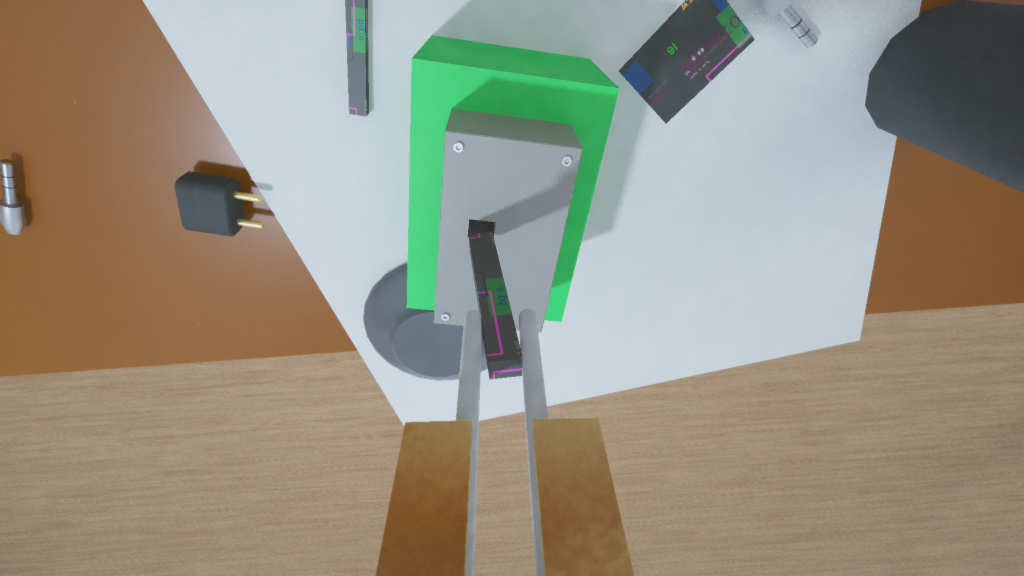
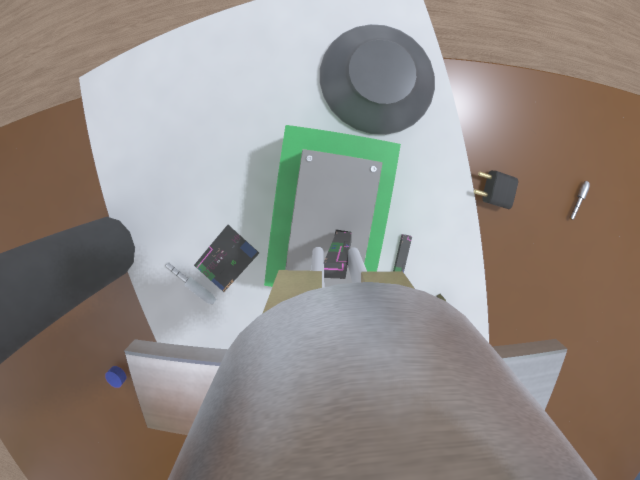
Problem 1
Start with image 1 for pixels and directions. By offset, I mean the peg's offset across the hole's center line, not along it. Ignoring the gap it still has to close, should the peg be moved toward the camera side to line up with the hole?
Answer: Yes
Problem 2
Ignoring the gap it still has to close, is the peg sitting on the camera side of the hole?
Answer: No
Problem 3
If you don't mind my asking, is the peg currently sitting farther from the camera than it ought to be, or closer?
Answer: farther
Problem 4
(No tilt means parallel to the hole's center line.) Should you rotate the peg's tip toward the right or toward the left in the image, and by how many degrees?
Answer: Toward the right, 7°
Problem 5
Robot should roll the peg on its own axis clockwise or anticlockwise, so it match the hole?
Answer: clockwise
